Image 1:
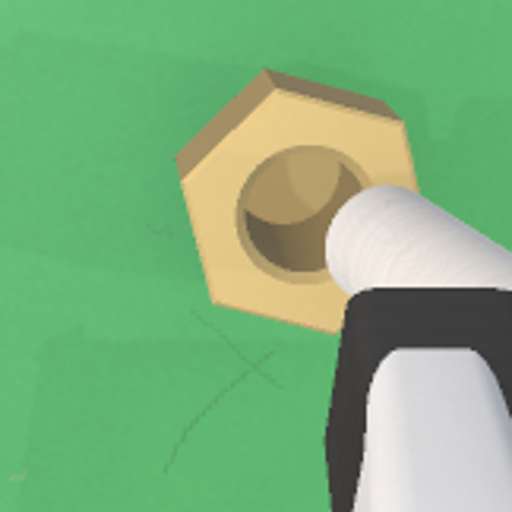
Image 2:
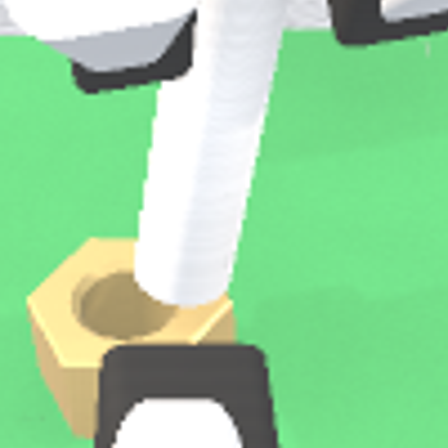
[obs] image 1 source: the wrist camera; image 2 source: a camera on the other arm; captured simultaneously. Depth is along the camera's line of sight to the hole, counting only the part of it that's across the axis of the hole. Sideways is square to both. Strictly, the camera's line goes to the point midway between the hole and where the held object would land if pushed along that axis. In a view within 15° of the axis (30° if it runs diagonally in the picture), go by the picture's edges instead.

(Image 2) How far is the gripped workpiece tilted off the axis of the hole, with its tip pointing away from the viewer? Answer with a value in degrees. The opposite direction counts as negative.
0
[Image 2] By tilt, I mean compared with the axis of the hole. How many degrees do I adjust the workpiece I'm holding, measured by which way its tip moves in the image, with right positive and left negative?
11°
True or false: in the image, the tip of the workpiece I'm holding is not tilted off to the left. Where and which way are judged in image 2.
False
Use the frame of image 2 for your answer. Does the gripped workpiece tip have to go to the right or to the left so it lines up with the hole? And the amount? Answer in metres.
left, 0.006 m
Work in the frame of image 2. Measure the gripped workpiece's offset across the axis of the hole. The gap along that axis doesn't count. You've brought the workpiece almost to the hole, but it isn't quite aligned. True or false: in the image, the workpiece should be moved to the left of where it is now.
True
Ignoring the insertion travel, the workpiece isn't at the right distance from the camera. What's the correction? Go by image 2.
Move it farther from the camera.
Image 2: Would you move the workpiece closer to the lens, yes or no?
No
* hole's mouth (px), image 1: (307, 215)
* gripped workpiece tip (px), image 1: (382, 244)
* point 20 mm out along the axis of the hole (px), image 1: (337, 277)
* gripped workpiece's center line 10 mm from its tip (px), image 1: (427, 277)
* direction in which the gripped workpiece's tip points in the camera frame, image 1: [-0.19, -0.32, 0.93]
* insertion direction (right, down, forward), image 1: [0.00, -0.30, 0.95]
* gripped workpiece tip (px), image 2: (182, 272)
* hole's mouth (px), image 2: (127, 298)
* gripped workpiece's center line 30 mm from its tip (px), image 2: (225, 30)
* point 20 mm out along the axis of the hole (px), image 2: (108, 153)
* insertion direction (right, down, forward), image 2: [0.15, 0.66, 0.74]
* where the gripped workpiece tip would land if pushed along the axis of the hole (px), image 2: (184, 298)
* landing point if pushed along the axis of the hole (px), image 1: (375, 232)
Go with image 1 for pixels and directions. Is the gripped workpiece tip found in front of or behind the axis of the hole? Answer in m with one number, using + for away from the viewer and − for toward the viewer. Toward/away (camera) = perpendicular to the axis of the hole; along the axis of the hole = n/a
0.004
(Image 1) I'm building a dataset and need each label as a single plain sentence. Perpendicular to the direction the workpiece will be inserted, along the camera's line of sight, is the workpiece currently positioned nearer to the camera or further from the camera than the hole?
It is positioned further from the camera.
